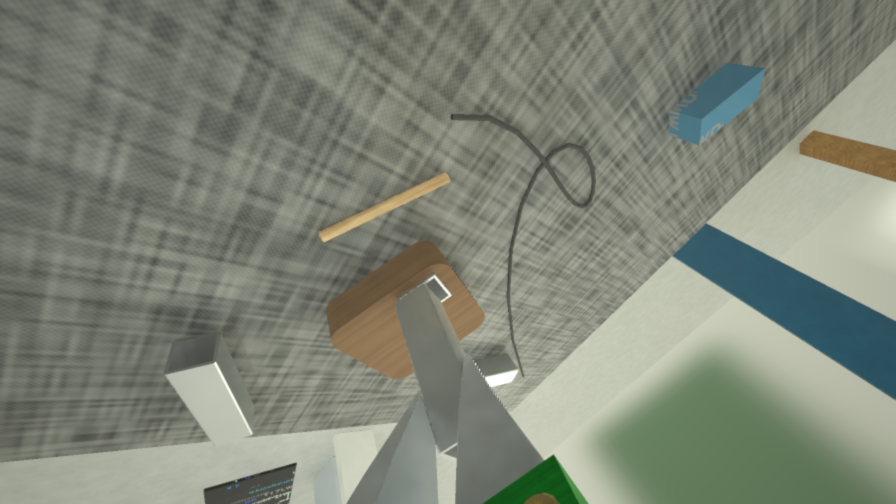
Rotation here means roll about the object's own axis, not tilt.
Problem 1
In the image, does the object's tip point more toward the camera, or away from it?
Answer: away

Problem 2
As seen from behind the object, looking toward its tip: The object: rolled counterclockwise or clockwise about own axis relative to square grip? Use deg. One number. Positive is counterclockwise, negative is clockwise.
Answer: 1

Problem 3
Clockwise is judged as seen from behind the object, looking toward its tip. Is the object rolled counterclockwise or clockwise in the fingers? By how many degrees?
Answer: counterclockwise, 1°
